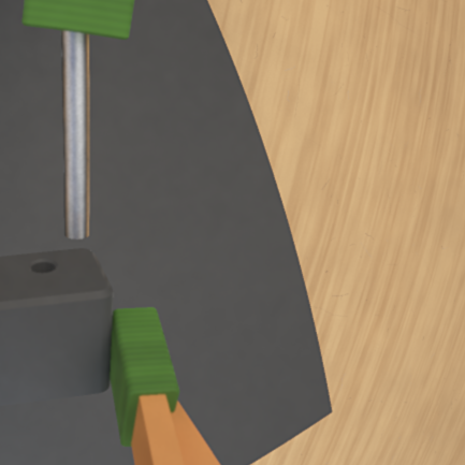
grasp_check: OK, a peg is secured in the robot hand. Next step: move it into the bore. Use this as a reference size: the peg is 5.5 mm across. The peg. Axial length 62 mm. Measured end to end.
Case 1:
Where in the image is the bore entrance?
[42, 265]

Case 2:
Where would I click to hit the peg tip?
[76, 234]

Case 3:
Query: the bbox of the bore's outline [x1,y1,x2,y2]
[30, 259, 55, 271]

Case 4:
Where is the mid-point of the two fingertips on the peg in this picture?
[76, 29]

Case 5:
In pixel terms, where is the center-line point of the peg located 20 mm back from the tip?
[76, 146]

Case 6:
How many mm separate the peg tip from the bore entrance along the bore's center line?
8 mm

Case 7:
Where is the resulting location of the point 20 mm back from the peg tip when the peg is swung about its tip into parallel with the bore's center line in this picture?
[74, 147]

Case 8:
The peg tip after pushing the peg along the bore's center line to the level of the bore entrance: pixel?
[77, 266]

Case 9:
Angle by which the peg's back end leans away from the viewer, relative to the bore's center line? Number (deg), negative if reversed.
2

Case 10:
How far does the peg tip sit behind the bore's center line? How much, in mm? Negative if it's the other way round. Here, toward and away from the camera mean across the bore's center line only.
-1

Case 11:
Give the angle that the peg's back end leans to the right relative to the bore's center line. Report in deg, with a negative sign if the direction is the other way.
1
